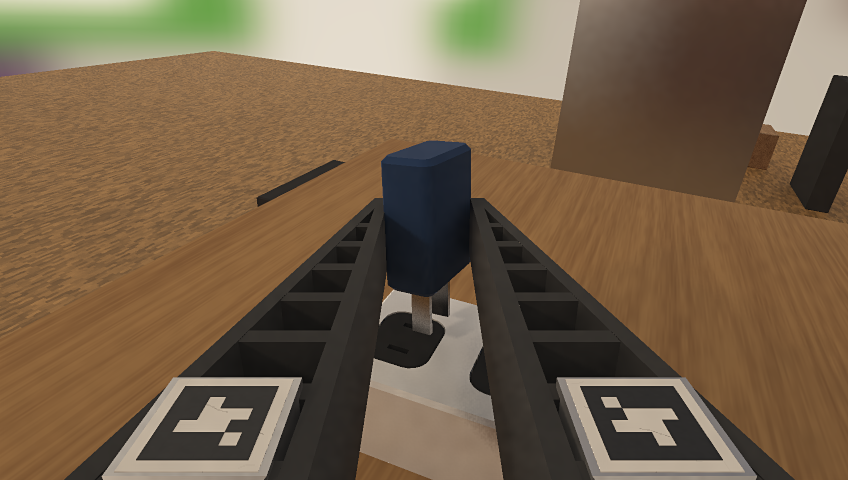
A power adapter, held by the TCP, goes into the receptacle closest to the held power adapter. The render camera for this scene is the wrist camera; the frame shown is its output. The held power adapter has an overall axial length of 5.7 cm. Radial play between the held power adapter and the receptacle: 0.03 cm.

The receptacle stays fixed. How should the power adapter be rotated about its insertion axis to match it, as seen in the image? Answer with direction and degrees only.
counterclockwise 7 degrees
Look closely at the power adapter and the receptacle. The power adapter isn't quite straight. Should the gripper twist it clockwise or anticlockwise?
anticlockwise
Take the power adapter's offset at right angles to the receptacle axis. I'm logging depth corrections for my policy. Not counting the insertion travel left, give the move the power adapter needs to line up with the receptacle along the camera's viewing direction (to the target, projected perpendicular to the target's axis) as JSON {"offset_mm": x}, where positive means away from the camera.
{"offset_mm": -1.5}
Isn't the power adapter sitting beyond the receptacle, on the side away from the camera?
Yes
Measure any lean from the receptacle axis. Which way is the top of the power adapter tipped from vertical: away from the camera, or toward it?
away
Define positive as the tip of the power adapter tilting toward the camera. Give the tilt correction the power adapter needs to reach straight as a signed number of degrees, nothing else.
-6
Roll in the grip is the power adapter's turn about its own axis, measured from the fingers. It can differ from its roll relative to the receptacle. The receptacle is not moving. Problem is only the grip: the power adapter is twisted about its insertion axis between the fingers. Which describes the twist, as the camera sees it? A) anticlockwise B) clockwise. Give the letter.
B
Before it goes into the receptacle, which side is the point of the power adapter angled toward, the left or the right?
It's angled toward the right.
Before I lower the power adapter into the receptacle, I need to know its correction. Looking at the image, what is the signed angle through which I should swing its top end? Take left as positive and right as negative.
-5°
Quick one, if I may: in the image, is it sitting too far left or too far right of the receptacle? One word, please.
right
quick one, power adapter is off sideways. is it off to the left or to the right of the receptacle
to the right
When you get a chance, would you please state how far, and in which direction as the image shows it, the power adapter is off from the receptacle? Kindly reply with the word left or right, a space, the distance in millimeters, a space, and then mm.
right 8.1 mm
